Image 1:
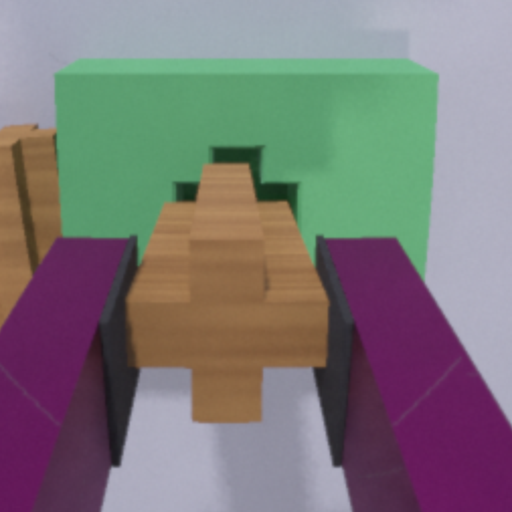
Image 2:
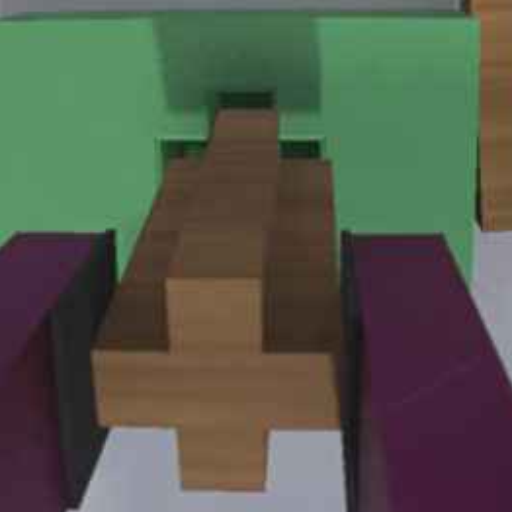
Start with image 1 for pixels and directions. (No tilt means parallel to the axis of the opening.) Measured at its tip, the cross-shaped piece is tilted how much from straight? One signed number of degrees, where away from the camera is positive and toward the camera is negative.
+6°
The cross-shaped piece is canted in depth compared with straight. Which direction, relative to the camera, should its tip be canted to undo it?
Toward the camera
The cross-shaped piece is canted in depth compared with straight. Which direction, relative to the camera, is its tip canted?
Away from the camera
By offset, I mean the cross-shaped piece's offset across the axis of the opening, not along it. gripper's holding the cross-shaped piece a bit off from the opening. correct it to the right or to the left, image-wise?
to the right
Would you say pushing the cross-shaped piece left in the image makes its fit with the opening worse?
Yes
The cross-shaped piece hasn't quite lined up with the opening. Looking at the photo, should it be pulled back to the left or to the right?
It should be pulled back to the right.
